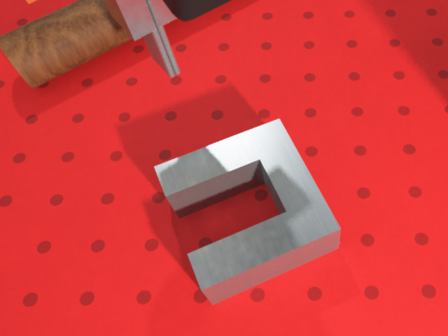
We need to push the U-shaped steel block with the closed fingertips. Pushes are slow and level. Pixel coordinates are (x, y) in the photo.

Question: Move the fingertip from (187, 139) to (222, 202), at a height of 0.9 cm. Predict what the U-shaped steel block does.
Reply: It slides, and turns counterclockwise by about 15° (seen from above).
